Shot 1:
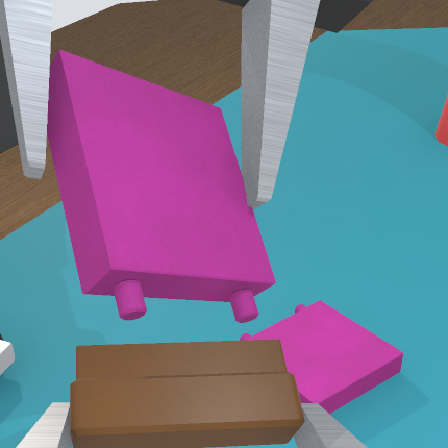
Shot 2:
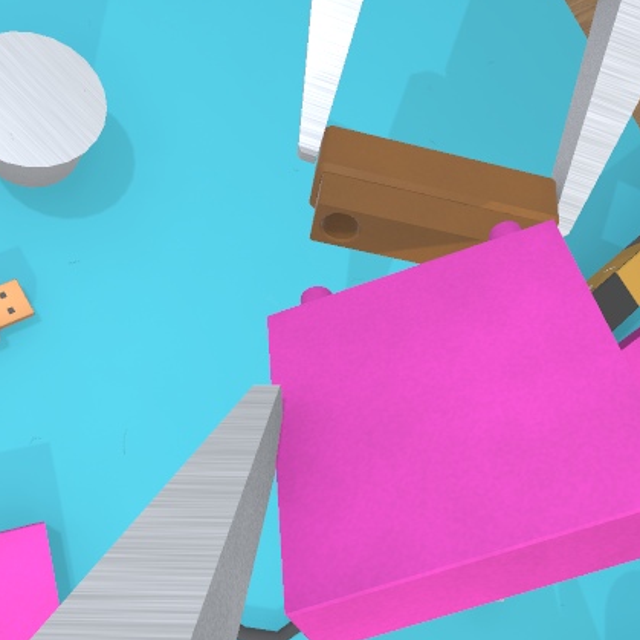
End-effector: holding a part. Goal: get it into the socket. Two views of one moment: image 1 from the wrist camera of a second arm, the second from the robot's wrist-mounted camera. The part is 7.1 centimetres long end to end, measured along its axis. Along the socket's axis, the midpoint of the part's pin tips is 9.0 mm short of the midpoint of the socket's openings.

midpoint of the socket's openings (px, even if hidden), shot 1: (177, 353)
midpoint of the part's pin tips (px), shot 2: (409, 265)
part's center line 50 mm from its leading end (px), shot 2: (462, 461)
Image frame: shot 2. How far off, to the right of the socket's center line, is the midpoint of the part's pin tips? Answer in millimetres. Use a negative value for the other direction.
-4.5
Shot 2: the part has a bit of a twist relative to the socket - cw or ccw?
ccw
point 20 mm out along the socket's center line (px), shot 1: (170, 291)
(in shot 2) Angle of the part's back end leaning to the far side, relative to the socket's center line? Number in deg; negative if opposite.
-10
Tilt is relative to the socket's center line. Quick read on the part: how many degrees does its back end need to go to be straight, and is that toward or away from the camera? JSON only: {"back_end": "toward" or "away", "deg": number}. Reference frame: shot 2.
{"back_end": "away", "deg": 10}
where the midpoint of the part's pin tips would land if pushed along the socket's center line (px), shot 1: (199, 346)
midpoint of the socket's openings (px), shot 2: (432, 248)
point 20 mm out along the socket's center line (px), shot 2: (428, 322)
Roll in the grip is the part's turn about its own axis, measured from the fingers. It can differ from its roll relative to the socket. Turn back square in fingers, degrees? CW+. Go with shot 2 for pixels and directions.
+17°
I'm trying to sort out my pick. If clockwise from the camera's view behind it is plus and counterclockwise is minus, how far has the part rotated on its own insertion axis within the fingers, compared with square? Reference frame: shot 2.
-17°
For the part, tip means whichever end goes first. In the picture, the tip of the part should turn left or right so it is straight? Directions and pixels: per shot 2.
right
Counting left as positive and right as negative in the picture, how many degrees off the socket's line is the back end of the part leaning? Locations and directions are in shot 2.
-13°
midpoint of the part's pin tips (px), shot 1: (195, 317)
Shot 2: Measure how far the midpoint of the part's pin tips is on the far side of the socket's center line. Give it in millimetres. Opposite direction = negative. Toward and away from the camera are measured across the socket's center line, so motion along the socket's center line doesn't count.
-4.3
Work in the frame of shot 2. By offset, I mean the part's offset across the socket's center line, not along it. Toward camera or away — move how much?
4.3 mm away from the camera.
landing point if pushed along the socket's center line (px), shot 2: (412, 233)
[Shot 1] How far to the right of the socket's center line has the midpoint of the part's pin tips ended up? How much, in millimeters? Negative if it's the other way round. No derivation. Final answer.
+5.9
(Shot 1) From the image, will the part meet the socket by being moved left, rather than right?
Yes
